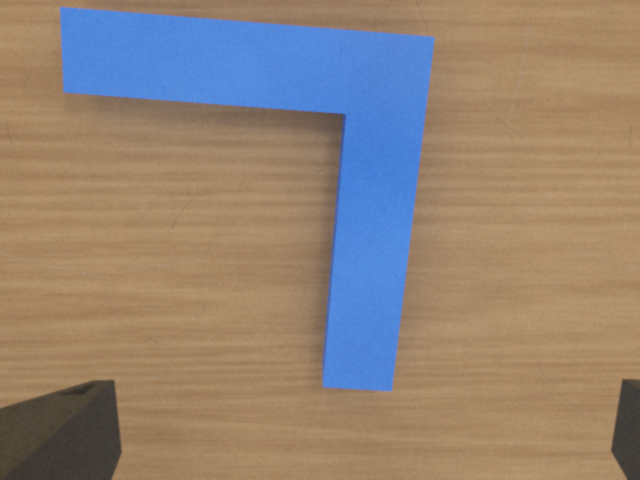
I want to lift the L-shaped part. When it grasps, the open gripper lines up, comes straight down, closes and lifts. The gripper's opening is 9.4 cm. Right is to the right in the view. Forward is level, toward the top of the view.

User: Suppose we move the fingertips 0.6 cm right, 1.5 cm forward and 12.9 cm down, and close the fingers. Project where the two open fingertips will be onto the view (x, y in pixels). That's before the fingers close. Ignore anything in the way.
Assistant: [237, 199] and [476, 199]

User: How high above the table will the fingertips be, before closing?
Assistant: 1.1 cm

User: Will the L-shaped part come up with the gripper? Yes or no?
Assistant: Yes

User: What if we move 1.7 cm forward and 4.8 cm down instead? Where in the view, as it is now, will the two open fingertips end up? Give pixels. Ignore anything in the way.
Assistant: [174, 256] and [535, 256]

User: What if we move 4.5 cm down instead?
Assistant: [173, 320] and [532, 320]

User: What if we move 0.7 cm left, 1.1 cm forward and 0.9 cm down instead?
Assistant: [93, 342] and [565, 341]

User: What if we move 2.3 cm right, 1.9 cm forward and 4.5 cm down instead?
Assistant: [260, 250] and [629, 250]

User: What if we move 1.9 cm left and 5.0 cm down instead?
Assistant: [109, 312] and [456, 312]

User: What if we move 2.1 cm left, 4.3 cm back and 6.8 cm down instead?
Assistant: [134, 415] and [426, 414]

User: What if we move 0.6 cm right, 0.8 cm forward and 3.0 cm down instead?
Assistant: [181, 315] and [581, 315]
